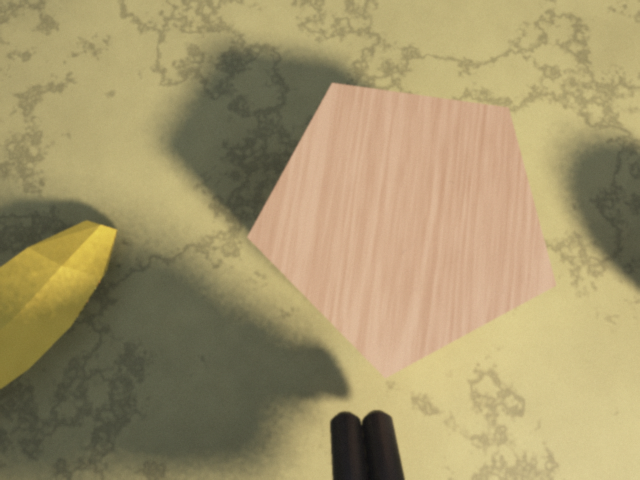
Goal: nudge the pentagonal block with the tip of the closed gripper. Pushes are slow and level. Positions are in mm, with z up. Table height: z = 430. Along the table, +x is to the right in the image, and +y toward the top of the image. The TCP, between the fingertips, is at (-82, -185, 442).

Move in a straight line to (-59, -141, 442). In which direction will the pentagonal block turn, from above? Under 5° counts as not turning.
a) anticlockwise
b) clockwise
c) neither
a

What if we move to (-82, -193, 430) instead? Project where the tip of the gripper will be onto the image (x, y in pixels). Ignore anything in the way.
(356, 432)
